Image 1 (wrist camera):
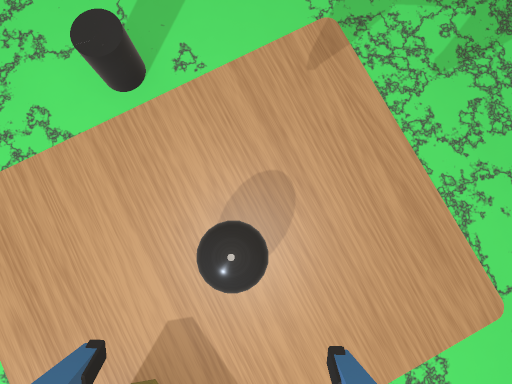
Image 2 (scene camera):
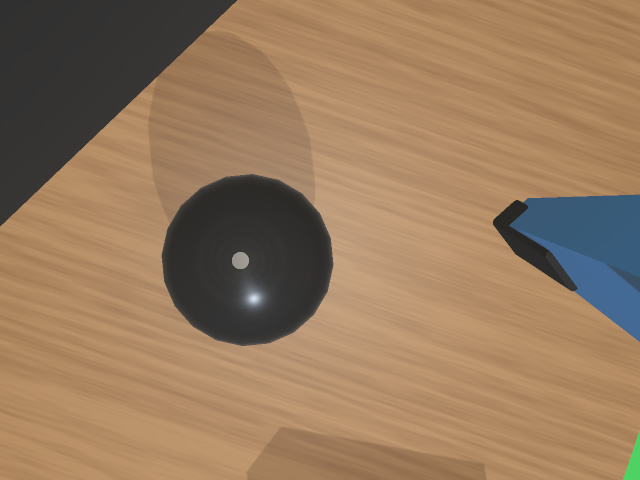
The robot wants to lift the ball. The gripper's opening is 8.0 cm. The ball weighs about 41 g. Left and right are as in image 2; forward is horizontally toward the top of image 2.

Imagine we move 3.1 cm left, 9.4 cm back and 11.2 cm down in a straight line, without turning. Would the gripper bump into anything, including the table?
No.
